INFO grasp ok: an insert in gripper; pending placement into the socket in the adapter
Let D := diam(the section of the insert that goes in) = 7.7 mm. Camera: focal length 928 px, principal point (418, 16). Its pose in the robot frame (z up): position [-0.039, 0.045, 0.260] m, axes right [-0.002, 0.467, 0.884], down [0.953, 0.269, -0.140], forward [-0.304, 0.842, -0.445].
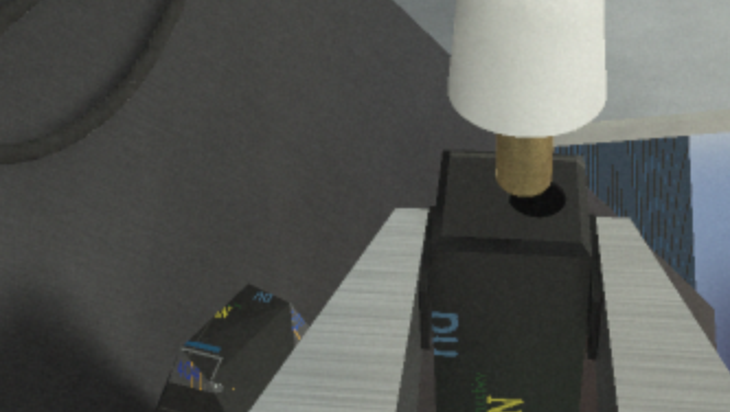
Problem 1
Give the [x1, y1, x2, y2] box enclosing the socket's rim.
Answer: [510, 179, 564, 216]
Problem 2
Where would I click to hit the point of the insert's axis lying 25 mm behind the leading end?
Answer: (528, 24)
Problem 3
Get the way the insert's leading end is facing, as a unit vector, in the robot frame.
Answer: [0.66, 0.68, -0.32]
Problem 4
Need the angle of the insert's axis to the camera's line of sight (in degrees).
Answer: 49 degrees
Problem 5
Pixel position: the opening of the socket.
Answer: (537, 197)
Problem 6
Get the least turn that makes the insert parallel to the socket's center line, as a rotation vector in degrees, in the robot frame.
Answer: [0, 0, 0]
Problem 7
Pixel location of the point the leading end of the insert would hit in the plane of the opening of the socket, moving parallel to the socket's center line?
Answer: (520, 267)
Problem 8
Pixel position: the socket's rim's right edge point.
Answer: (564, 199)
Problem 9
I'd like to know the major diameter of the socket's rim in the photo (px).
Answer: 54 px
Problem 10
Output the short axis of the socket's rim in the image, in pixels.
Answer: 36 px
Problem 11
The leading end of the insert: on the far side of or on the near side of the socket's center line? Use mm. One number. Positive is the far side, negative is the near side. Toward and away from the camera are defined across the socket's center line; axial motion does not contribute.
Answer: -16
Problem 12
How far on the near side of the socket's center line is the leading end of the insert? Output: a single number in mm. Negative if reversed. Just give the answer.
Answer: +16
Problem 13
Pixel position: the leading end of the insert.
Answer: (523, 178)
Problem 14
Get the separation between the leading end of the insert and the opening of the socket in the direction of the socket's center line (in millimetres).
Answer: 17 mm
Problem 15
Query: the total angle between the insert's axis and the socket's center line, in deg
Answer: 0 degrees
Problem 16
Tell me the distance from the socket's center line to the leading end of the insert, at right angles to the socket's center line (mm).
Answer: 16 mm
